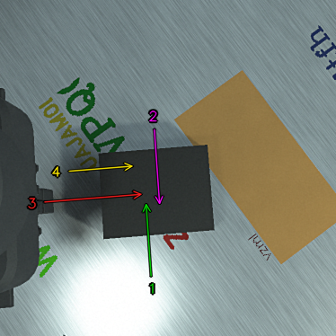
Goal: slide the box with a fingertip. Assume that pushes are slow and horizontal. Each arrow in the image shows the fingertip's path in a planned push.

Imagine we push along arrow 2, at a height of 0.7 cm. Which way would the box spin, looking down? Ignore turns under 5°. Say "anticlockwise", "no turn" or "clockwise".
no turn
